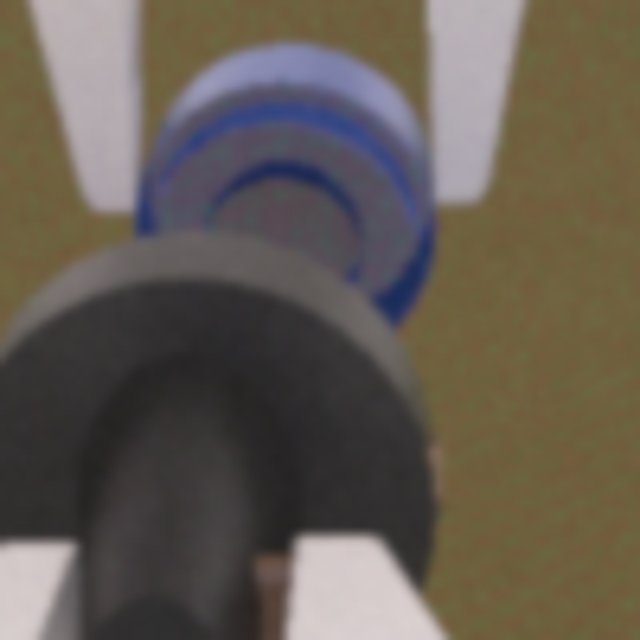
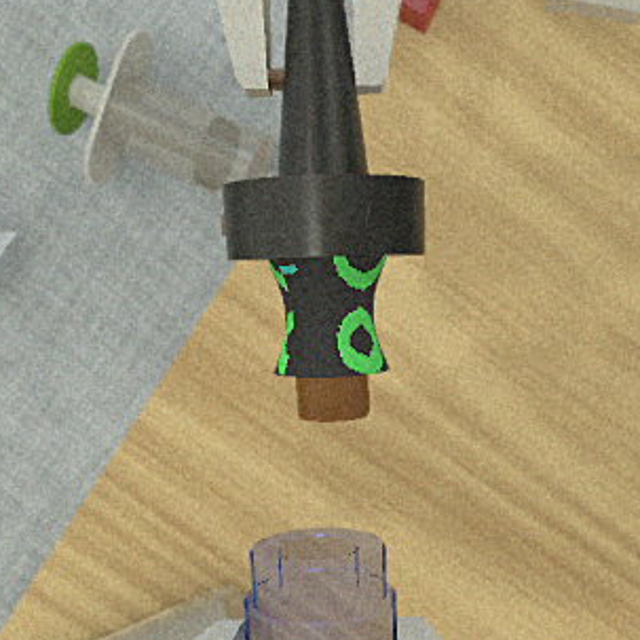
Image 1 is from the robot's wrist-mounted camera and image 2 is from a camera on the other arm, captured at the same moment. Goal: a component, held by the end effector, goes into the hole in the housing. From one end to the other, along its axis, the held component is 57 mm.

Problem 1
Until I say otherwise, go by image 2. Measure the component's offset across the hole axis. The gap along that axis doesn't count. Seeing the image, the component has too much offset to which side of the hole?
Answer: The right
